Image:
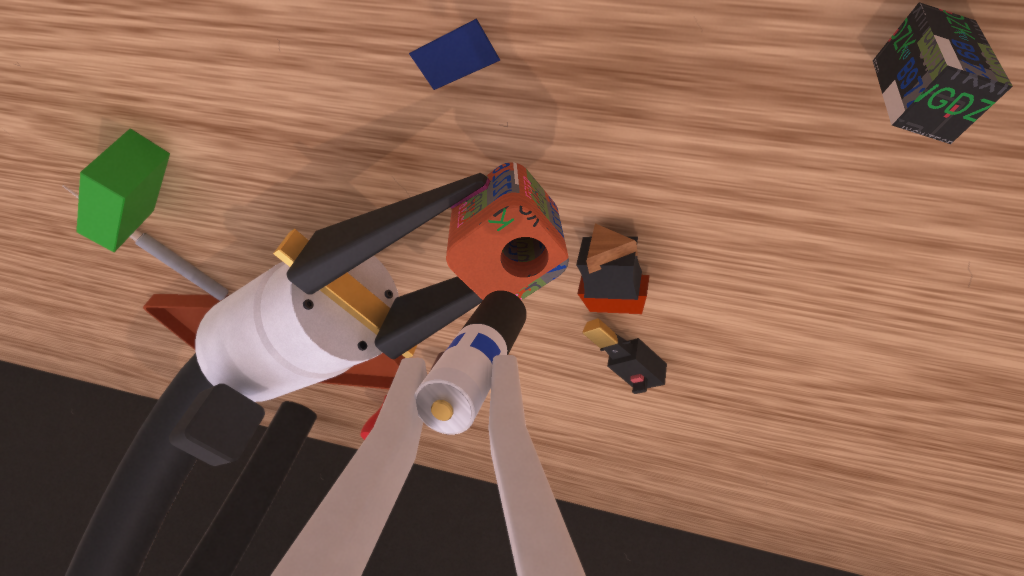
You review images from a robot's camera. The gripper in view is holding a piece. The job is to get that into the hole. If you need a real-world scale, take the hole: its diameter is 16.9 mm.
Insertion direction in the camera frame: [-0.04, -0.59, 0.81]
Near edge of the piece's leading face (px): (503, 290)
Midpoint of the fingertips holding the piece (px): (460, 375)
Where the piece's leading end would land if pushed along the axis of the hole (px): (501, 255)
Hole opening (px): (524, 257)
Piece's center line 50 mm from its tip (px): (443, 408)
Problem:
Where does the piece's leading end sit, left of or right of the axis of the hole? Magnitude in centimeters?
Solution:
Left, 0.8 cm
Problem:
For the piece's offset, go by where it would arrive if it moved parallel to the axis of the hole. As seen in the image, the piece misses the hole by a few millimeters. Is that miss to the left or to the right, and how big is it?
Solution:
To the left, 8 mm
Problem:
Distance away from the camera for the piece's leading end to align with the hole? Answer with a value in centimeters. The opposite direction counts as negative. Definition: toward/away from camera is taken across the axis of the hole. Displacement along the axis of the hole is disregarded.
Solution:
0.2
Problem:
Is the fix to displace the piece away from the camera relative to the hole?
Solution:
Yes
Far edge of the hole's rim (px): (525, 277)
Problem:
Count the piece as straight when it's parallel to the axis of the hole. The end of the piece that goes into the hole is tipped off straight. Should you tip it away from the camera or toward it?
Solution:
toward
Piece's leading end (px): (503, 311)
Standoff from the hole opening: 3.1 cm
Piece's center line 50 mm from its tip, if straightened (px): (508, 449)
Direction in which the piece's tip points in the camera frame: [0.25, -0.38, 0.89]
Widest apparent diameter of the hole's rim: 48 px
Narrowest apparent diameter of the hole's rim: 40 px
